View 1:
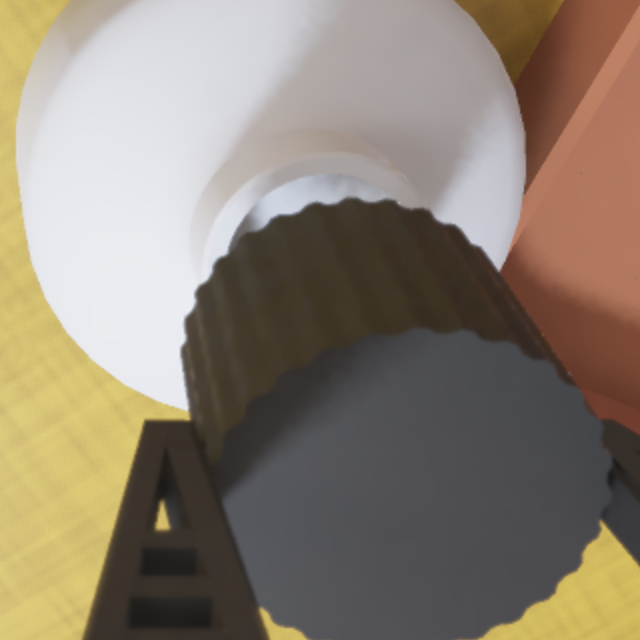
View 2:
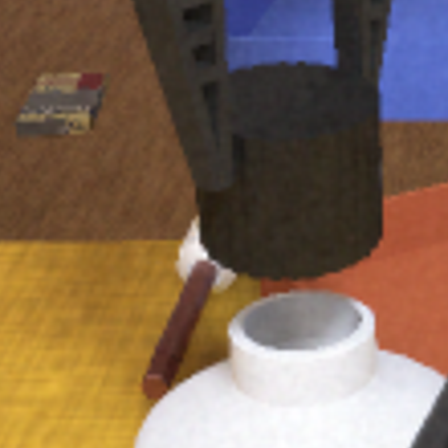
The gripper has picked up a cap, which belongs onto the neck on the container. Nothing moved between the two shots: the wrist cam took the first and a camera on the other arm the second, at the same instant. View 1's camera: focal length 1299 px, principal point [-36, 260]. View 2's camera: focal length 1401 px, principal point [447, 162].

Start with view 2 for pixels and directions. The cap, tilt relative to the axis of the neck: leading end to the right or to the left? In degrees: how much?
left, 1°
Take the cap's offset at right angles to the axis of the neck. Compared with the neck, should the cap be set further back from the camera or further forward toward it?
Further back
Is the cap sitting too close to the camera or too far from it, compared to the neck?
Too close
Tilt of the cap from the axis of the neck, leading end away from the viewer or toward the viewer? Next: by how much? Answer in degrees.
away, 6°
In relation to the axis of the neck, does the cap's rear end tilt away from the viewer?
no
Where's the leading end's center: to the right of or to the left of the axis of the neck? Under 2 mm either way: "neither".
neither
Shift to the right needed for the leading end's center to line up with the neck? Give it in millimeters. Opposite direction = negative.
1.0
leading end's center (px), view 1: [343, 346]
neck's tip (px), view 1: [321, 266]
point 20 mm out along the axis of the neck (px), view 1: [373, 341]
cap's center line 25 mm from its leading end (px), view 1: [403, 496]
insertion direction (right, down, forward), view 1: [0.00, -0.36, 0.93]
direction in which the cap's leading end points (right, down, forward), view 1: [0.07, -0.43, 0.90]
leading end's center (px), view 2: [291, 232]
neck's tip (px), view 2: [302, 321]
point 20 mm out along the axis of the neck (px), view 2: [296, 221]
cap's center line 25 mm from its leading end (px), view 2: [285, 102]
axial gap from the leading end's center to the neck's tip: 18.9 mm
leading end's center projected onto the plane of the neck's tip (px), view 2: [297, 328]
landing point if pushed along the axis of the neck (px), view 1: [297, 274]
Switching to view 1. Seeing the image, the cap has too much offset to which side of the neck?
The left
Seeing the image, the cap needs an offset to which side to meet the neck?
The right
